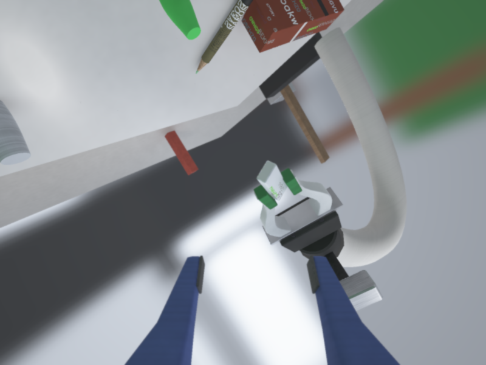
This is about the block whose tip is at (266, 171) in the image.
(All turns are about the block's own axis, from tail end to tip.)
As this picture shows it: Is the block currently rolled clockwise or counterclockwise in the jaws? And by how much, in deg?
31 degrees counterclockwise
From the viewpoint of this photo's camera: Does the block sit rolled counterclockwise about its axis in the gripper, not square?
yes
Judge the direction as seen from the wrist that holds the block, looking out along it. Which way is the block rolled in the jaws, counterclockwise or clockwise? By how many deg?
31 degrees clockwise
